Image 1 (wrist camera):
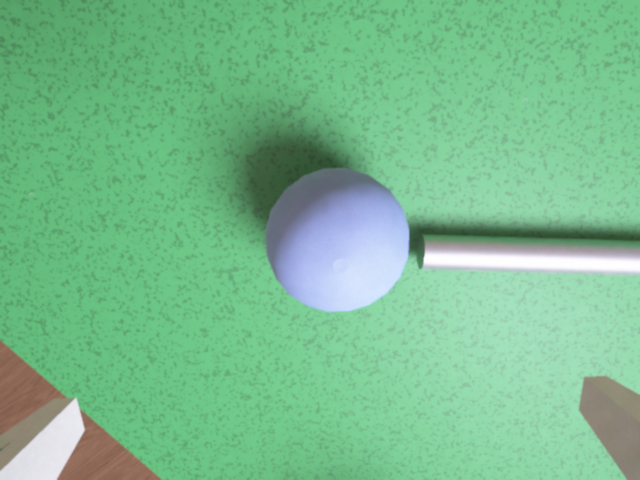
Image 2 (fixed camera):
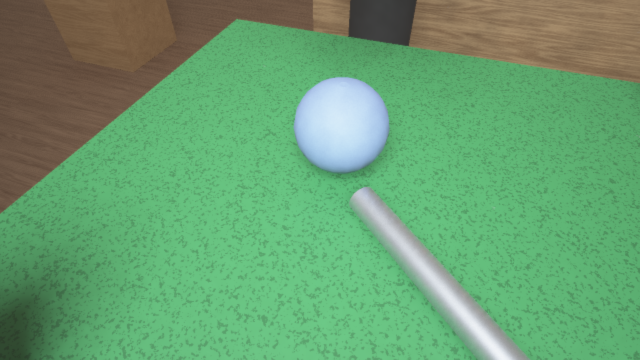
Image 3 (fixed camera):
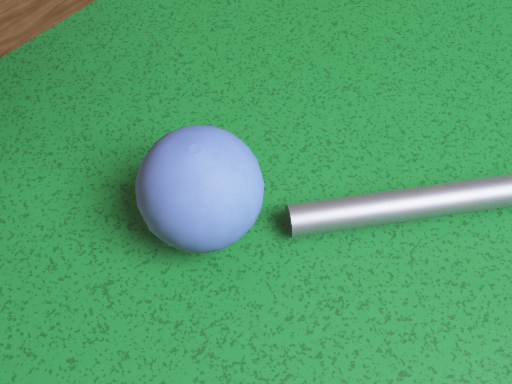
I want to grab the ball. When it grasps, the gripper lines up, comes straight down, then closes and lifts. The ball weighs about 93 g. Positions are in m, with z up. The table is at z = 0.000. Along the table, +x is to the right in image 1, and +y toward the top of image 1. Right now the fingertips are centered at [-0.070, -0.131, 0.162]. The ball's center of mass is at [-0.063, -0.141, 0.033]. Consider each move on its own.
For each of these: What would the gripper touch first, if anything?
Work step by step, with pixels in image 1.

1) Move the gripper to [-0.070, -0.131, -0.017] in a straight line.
Path of the gripper's tip: [329, 403] to [320, 196]
Height above the table: 0.162 m to -0.017 m
After 0.162 m, a finger hits the table at [415, 192].
Answer: The table

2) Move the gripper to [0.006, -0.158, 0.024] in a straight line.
Path of the gripper's tip: [329, 403] to [471, 267]
Height above the table: 0.162 m to 0.024 m
After 0.112 m, a finger hits the ball at [339, 282].
Answer: The ball
